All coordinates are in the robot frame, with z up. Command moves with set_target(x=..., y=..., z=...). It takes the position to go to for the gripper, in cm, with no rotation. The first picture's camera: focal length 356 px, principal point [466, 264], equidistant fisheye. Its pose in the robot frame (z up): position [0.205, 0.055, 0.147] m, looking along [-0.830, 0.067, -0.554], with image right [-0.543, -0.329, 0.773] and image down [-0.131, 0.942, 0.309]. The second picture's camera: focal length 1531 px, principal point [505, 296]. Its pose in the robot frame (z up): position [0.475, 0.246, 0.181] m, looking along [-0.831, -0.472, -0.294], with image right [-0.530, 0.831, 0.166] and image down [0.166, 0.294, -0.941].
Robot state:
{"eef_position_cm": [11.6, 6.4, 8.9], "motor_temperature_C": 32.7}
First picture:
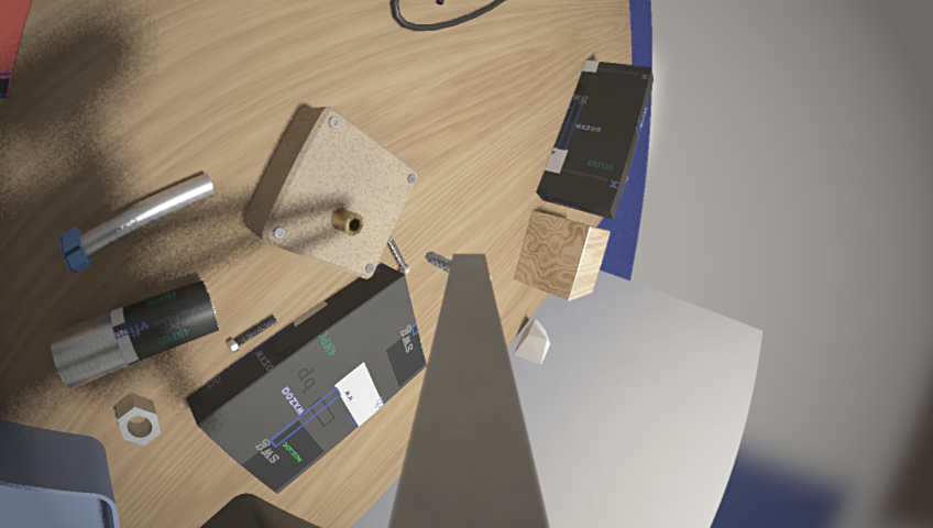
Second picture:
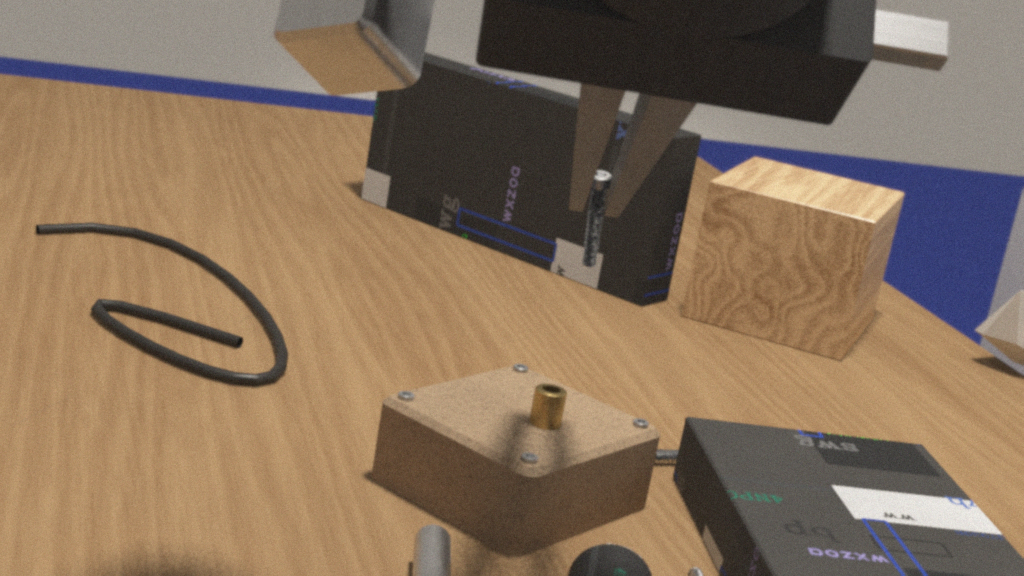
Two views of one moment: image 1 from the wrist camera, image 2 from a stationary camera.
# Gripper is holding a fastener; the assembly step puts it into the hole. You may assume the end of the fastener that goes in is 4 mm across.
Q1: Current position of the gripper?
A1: [11.6, 6.4, 8.9]
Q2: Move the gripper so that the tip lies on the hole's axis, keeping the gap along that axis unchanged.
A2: set_target(x=12.3, y=6.3, z=8.9)
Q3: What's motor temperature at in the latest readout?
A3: 32.7 C
